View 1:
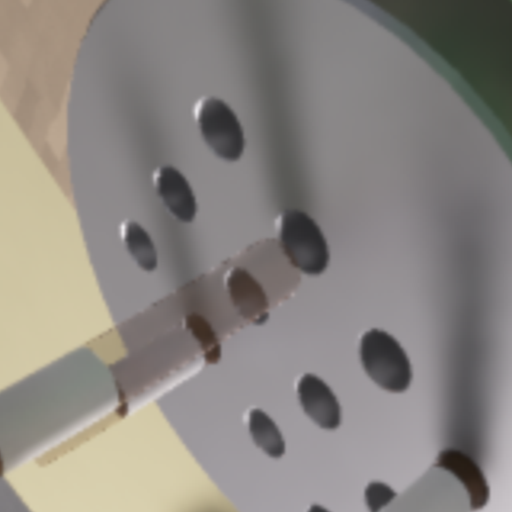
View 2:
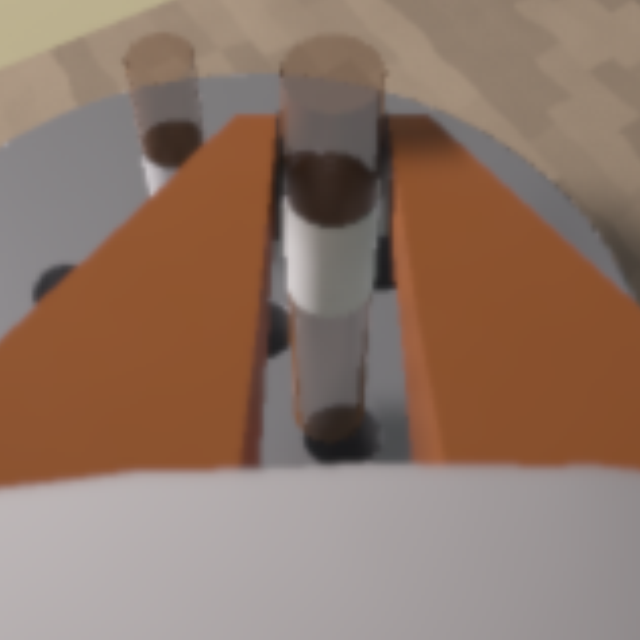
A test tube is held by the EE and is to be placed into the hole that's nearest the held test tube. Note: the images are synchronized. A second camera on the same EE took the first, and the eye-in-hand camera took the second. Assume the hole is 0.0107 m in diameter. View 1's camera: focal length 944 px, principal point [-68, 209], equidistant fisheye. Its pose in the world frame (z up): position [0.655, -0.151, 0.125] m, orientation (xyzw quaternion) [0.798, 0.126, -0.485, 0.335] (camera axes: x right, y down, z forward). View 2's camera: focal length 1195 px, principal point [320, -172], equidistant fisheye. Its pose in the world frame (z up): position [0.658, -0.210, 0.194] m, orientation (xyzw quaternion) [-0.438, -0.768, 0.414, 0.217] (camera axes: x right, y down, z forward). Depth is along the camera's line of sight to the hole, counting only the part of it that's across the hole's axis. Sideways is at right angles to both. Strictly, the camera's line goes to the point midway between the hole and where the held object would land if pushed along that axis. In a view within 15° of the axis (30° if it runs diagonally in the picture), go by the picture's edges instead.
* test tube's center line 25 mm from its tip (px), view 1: [160, 339]
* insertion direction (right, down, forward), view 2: [0.03, 0.83, 0.56]
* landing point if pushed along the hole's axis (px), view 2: [329, 427]
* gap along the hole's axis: 4 mm
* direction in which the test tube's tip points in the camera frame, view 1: [0.85, -0.39, 0.36]
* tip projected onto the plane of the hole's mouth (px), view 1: [299, 252]
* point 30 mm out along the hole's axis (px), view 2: [339, 327]
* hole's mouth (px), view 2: [342, 435]
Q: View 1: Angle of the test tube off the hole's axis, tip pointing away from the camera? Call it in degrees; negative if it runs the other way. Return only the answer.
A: 3.3
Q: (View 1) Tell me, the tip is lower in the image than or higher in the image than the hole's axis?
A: lower
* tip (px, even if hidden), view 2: [328, 413]
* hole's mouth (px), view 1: [302, 242]
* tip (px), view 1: [279, 264]
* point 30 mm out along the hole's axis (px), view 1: [154, 335]
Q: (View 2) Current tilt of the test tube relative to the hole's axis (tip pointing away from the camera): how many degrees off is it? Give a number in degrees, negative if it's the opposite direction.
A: 2.9
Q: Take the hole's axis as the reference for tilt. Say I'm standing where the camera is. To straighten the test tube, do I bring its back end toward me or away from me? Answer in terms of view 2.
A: Away
